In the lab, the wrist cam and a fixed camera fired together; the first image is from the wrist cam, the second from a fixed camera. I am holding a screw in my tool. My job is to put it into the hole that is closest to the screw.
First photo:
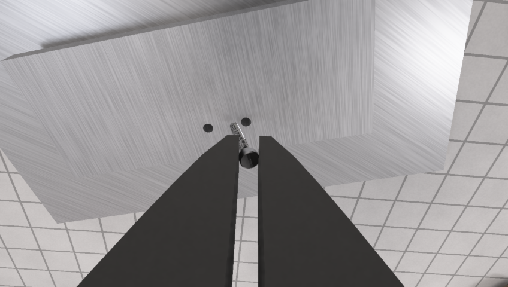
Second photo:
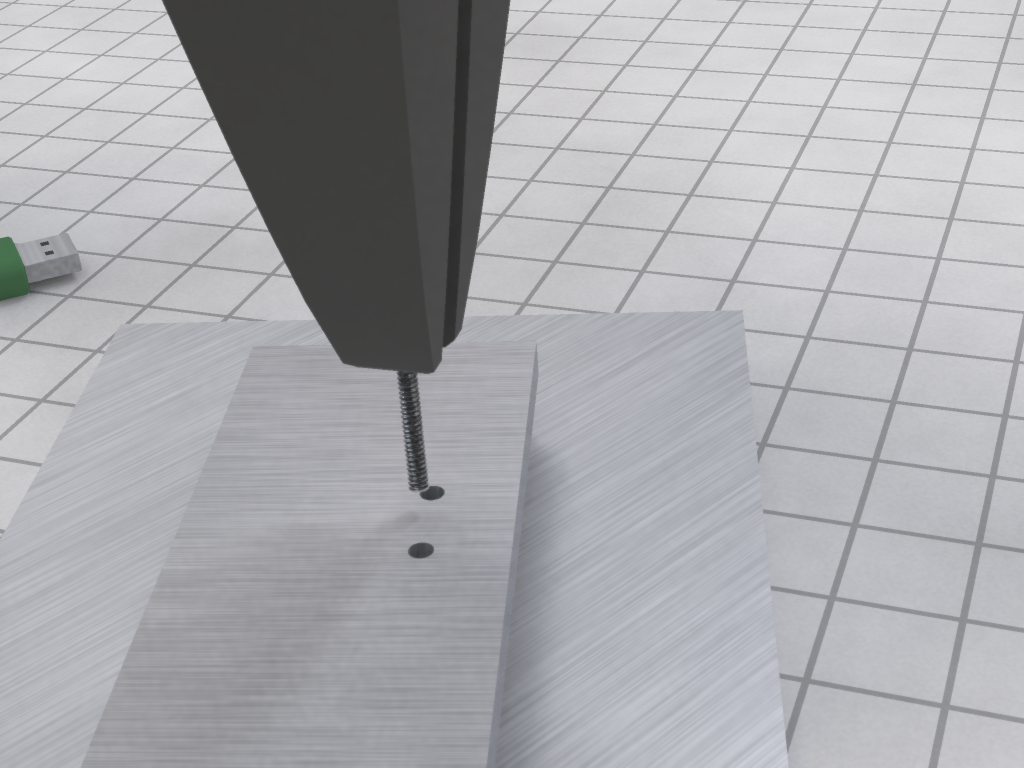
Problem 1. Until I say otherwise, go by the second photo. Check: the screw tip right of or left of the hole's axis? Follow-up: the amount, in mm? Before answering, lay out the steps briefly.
Tip at [419, 489], hole at [432, 493]
Gap along the axis ≈ 3.4 mm
Pushed straight in, it lands at [421, 508]
Its miss has a component of 12.5 px left
Scale that way ≈ 7.0 px/mm
Offset = 12.5 / 7.0 = 1.8 mm
=> Left, 1.8 mm

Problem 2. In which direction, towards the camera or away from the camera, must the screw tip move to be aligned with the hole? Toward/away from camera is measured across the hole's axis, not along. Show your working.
The second photo: tip at [419, 489], hole at [432, 493]
The first photo: tip at [234, 125], hole at [245, 122]
Let g be the gap along the axis, d the offset away from the second photo's camera, and s the offset to the right in the second photo
s ≈ -1.8 mm
In the second photo it looks 0.8 mm out along the axis: 0.82 g + 0.57 d = 0.8
In the first photo it looks -4.0 mm across the axis (right is positive): 0.91 d + 0.41 s = -4.0
Solving: g = 3.5 mm, d = -3.6 mm
=> Away

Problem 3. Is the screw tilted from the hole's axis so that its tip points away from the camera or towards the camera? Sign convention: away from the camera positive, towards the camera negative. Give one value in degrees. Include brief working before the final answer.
If it were straight, the screw would be seen about 56° from end-on
It's seen about 71° from end-on
Its back end leans 71 - 56 = 15° away from the camera, so its tip points towards the camera
=> -15
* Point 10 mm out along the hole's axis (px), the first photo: [245, 137]
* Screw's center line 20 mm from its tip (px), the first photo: [247, 154]
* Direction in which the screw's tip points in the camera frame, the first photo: [-0.25, -0.46, 0.85]
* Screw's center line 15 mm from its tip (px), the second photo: [408, 387]
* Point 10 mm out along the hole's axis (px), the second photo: [425, 434]
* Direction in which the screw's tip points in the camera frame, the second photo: [0.08, 0.96, 0.28]
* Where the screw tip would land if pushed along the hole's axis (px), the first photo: [234, 121]
